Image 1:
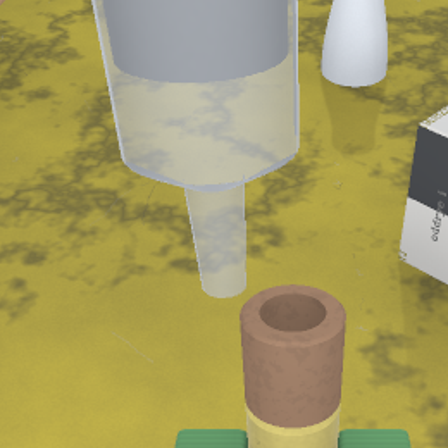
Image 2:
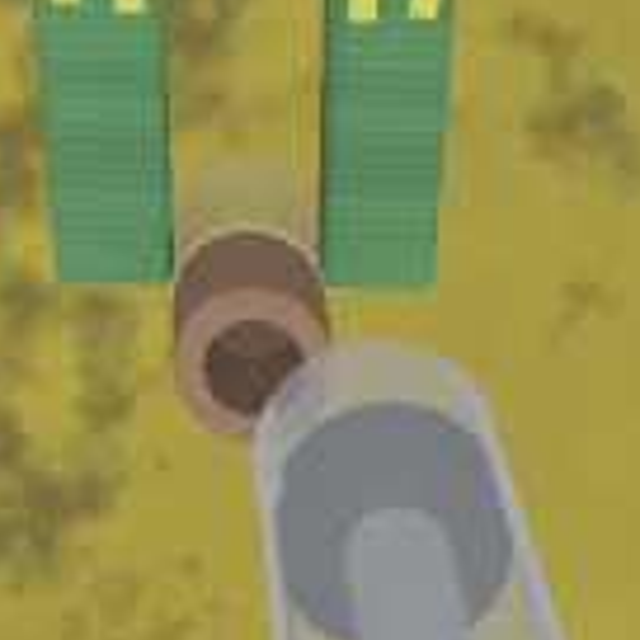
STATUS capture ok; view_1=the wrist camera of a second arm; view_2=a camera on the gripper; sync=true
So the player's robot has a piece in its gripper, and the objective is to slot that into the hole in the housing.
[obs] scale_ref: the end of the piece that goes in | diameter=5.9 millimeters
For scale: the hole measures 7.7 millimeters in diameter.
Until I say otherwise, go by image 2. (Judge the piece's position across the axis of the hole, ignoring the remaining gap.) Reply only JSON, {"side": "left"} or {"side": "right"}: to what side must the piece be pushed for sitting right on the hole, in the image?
{"side": "left"}

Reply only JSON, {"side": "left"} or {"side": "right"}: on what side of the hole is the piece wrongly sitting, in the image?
{"side": "right"}

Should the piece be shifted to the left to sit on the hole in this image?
Yes

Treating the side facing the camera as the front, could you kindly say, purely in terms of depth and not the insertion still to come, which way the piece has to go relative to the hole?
Toward the back

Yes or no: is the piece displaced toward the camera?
Yes

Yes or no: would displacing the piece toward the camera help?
No
